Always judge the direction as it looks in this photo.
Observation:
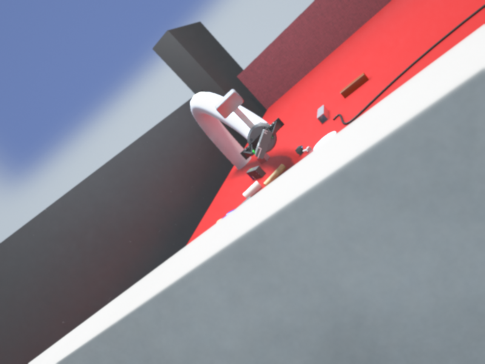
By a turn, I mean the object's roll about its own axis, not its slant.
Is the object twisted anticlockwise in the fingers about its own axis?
Yes
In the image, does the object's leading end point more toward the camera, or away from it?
Toward
